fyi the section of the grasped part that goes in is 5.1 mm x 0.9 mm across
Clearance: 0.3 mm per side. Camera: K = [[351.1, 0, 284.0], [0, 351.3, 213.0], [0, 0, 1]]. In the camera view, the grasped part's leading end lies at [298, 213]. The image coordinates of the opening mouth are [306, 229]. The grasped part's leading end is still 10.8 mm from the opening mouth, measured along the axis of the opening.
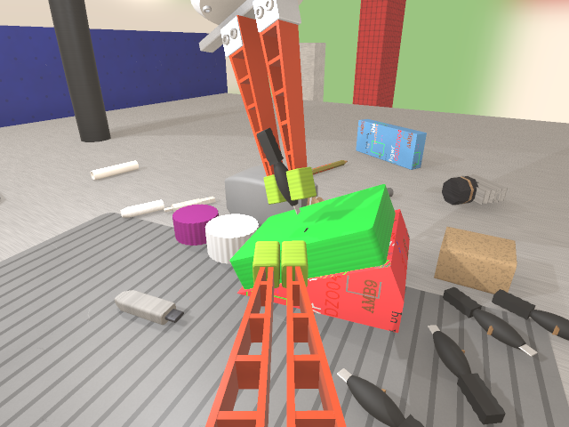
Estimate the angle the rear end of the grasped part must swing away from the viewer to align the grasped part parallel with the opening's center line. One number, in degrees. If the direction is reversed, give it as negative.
0.0

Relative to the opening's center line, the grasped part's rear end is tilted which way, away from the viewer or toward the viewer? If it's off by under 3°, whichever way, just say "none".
none

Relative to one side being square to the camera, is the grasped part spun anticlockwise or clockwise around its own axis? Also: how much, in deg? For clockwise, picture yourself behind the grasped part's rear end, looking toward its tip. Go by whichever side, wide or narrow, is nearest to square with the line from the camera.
Unclear from this view: somewhere between 33.0° clockwise and 23.0° anticlockwise. A closer look or another angle would help.

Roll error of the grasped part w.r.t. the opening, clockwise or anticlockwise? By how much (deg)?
Can't tell exactly from this view: probably between 41.0° clockwise and 15.0° anticlockwise. I'd look again from closer, or from another side.

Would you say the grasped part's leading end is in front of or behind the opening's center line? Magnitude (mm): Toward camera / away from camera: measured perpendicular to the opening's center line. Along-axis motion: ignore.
behind, 2.5 mm

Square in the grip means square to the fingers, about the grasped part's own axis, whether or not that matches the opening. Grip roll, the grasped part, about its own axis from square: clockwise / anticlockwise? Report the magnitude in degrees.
Can't tell exactly from this view: probably between 6.0° clockwise and 49.0° anticlockwise. A closer look or another angle would help.

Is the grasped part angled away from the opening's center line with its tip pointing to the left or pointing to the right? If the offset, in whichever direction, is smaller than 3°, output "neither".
neither
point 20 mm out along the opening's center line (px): [293, 200]
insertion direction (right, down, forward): [0.39, 0.88, 0.26]
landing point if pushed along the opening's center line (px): [305, 228]
